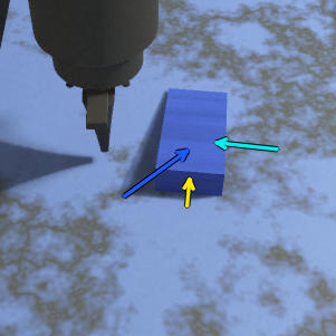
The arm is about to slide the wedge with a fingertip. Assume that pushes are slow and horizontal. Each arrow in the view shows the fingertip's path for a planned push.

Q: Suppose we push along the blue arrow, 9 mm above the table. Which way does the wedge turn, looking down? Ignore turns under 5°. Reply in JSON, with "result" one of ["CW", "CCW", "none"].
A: {"result": "CCW"}
